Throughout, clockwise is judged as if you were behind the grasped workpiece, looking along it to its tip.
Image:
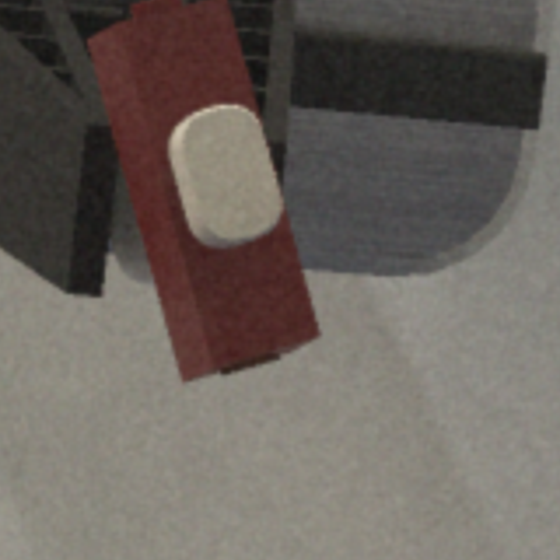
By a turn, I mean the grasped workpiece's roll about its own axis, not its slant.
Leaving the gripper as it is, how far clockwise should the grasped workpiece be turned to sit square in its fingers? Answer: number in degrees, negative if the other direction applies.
-20
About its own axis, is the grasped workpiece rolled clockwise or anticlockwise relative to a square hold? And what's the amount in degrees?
clockwise, 20°
